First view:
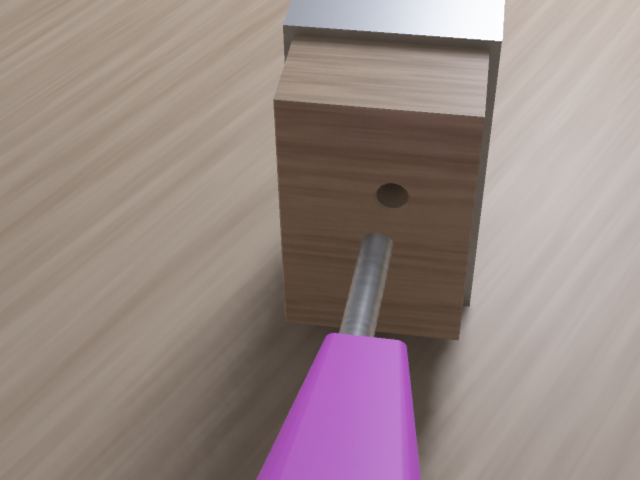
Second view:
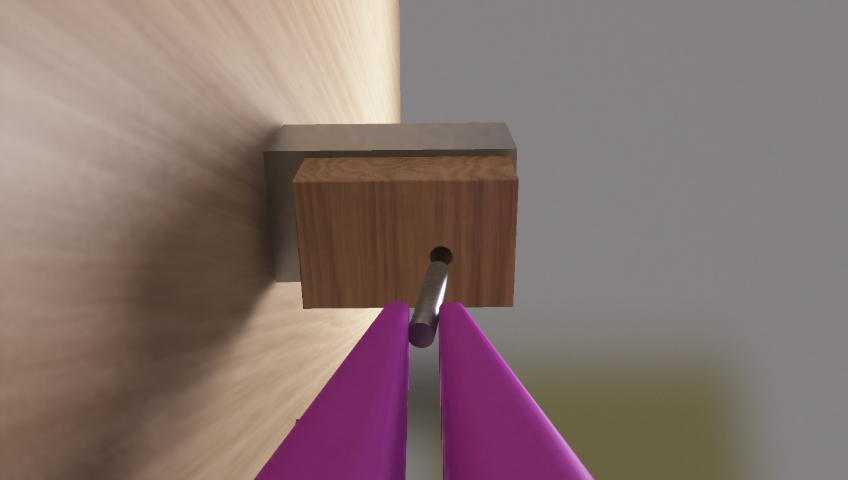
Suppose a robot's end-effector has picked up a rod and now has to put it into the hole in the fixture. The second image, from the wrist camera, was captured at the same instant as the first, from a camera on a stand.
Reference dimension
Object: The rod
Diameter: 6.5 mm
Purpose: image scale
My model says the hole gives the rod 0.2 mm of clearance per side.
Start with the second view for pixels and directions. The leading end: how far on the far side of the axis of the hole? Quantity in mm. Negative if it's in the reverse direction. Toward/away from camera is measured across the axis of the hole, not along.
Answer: -1.5

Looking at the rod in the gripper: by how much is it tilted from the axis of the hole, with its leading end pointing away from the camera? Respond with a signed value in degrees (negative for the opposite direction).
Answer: 4

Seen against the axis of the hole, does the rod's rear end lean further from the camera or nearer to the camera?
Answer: Nearer

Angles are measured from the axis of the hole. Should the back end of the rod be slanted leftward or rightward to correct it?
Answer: It should be slanted rightward.

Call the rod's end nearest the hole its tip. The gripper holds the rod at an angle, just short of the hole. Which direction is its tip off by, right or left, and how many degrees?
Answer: Right, 7 degrees

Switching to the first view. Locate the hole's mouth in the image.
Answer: [392, 197]

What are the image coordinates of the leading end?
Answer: [377, 243]

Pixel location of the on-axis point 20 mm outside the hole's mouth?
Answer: [381, 263]

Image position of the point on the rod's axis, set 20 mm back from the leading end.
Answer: [359, 323]

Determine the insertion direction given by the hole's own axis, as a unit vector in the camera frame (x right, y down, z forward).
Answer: [0.16, -0.68, 0.72]

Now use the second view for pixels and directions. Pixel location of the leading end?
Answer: [438, 271]

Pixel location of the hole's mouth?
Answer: [441, 257]

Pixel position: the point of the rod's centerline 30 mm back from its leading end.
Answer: [425, 317]

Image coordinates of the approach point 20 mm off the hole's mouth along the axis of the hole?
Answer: [442, 287]

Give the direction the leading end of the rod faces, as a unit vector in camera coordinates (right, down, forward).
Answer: [0.12, -0.33, 0.94]

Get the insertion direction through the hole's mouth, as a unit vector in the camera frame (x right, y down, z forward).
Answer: [0.00, -0.39, 0.92]

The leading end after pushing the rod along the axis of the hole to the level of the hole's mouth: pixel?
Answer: [437, 253]

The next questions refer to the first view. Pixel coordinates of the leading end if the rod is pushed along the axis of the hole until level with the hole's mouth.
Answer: [384, 200]

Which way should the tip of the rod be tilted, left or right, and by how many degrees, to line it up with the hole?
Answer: Left, 3 degrees
